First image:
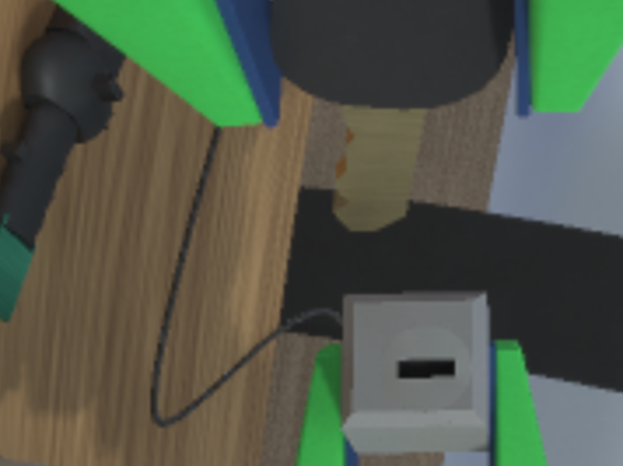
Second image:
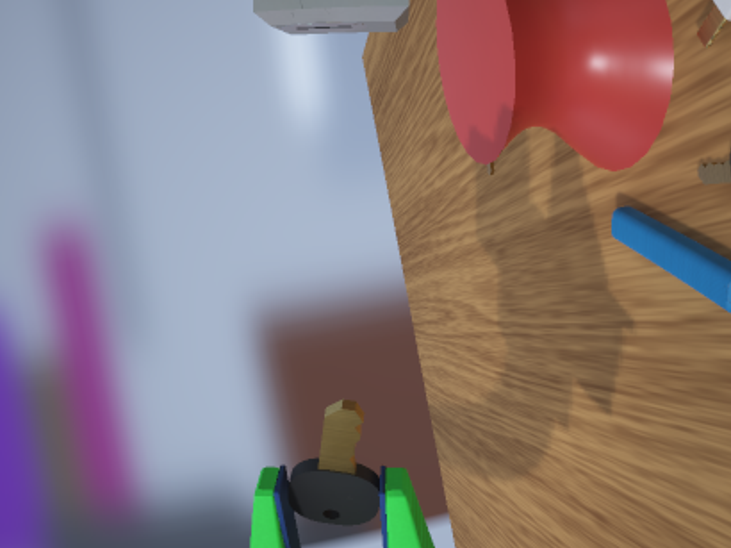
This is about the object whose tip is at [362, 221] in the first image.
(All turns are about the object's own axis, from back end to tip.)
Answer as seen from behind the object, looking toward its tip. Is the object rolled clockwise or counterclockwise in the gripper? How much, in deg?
Counterclockwise, 2°
